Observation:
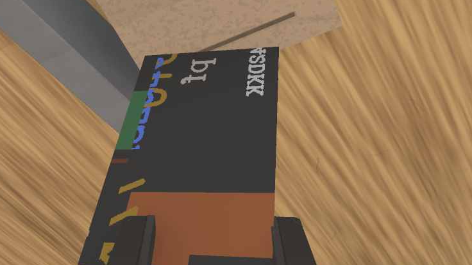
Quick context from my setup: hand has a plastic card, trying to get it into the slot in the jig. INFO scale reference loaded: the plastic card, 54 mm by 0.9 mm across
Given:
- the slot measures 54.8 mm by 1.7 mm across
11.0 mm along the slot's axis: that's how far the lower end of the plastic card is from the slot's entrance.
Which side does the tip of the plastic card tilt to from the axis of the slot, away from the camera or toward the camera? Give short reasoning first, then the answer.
If it were straight, the plastic card would be seen about 26° from end-on
It's seen about 43° from end-on
Its tail end leans 43 - 26 = 17° away from the camera, so its tip points toward the camera
So: toward
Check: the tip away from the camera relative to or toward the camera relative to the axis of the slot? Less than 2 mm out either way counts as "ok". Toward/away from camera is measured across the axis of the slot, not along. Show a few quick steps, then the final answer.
Tip at (209, 51), slot at (231, 40)
Gap along the axis ≈ 11.0 mm
Pushed straight in, it lands at (210, 39)
Its miss has a component of 0.5 px toward the camera
Scale that way ≈ 2.2 px/mm
Offset = 0.5 / 2.2 = 0.2 mm
So: ok
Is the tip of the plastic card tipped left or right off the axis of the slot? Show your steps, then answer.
Tip at (209, 51)
50 mm back along its center line: (190, 157)
If it were straight, that would be at (205, 126)
The difference has a component of 15.6 px left
At about 3.24 px/mm, that's 15.6 / 3.24 = 4.8 mm
Its tail end leans asin(4.8 / 50) = 6° that way, so its tip points right
So: right
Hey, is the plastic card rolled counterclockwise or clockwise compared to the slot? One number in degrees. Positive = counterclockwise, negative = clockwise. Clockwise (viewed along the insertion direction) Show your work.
Across its tip, its midline runs from (148, 55) to (275, 47)
Matched to the slot, that would run from (155, 67) to (271, 34)
So it's rolled about 15° clockwise
So: -15
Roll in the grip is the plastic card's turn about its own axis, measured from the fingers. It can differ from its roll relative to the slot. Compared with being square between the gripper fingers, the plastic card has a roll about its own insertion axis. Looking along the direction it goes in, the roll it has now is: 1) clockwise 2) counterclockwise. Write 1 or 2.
2
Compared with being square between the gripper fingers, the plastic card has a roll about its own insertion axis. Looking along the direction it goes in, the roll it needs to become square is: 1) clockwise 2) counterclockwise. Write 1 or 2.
1
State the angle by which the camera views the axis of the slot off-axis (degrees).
25
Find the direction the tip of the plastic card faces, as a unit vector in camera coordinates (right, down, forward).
[0.12, -0.74, 0.66]
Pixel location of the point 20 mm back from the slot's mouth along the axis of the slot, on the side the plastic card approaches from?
(232, 63)
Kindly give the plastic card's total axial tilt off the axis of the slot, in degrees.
17
